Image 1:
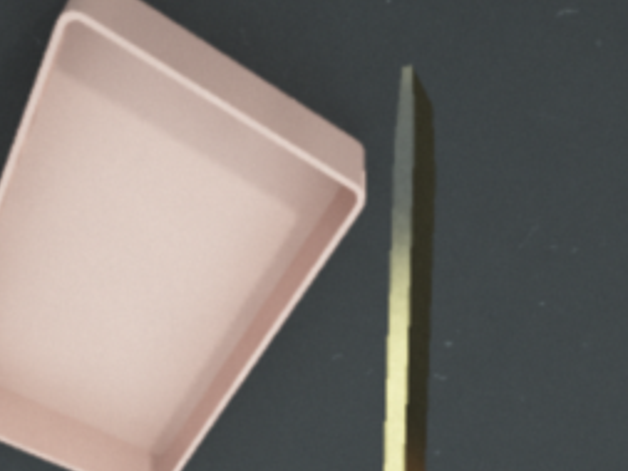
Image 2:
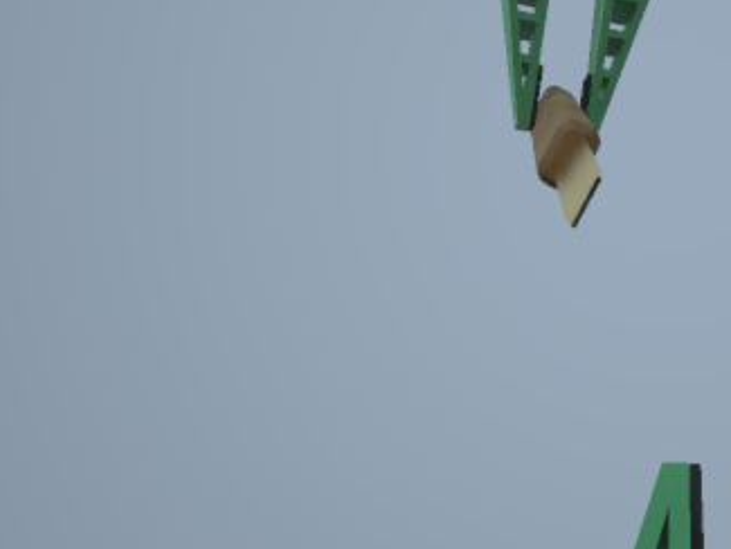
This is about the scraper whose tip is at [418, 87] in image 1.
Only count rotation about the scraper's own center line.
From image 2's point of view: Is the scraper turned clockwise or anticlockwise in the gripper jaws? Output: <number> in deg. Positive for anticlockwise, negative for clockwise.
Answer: -17
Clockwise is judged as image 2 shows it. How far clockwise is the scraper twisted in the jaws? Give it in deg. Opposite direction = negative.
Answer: 17
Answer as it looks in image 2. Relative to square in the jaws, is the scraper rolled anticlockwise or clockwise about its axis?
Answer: Clockwise
